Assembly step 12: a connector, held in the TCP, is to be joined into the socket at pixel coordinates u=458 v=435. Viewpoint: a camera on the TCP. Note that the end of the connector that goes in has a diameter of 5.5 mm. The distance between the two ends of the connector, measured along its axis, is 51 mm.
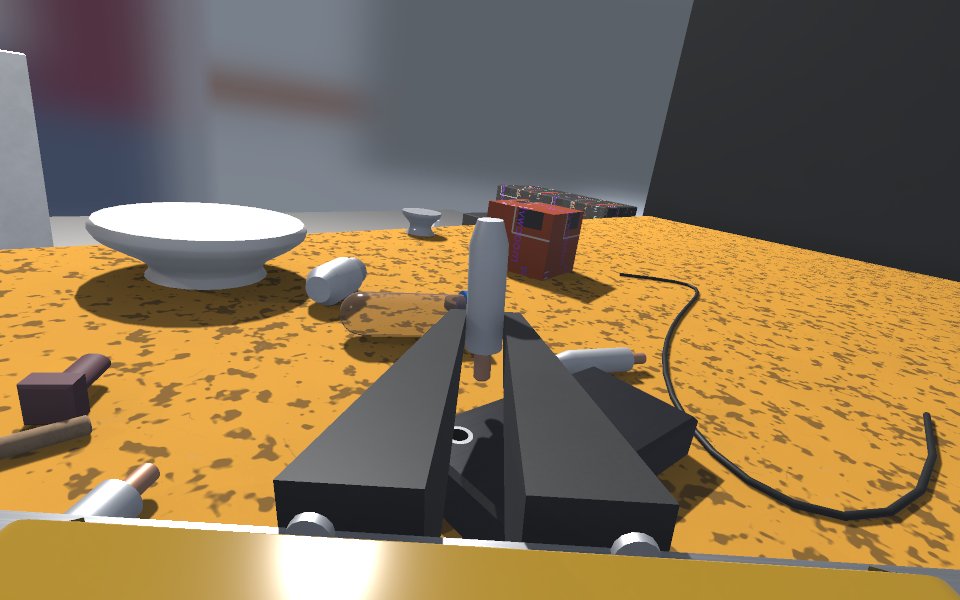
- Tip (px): [481, 378]
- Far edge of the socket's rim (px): [459, 429]
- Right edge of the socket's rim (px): [468, 436]
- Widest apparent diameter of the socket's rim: 20 px
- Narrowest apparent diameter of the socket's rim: 12 px
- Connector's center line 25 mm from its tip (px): [485, 305]
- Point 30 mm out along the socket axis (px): [471, 340]
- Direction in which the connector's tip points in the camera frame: [-0.05, 0.95, 0.32]
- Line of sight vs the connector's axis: 62°
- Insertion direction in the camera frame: [-0.13, 0.94, 0.31]
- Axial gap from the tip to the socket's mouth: 10 mm
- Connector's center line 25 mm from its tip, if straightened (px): [492, 305]
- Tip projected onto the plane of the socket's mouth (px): [477, 405]
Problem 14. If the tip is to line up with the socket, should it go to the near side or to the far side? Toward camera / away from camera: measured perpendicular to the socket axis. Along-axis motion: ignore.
Near side
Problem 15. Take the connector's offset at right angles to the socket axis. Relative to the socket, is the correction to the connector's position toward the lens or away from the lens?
Toward the lens
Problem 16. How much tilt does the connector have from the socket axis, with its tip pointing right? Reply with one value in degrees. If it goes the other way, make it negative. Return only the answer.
5
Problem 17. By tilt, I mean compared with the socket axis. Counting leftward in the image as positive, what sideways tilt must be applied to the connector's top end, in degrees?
-5°
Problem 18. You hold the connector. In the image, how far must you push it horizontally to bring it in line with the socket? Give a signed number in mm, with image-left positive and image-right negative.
+5 mm
